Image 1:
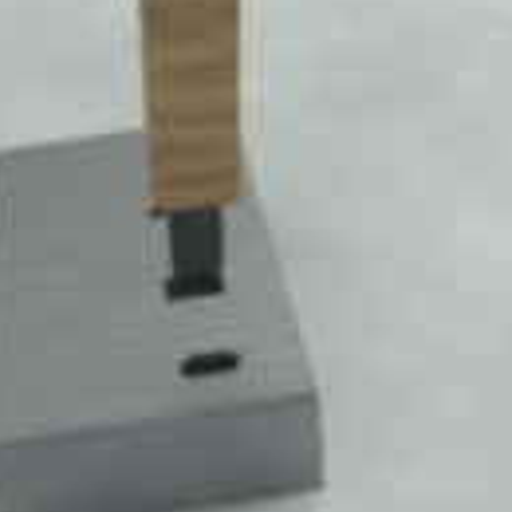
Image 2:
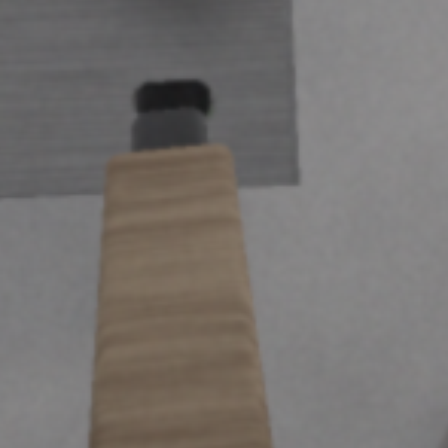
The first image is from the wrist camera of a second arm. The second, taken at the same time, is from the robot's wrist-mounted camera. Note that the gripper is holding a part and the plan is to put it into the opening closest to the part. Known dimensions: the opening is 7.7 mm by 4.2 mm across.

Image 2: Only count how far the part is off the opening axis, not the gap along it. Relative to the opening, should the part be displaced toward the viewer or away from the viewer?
Away from the viewer

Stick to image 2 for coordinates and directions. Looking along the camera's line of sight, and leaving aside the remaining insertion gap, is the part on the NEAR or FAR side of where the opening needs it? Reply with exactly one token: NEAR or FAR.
NEAR

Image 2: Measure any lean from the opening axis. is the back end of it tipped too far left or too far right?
right

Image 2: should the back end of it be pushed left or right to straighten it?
left
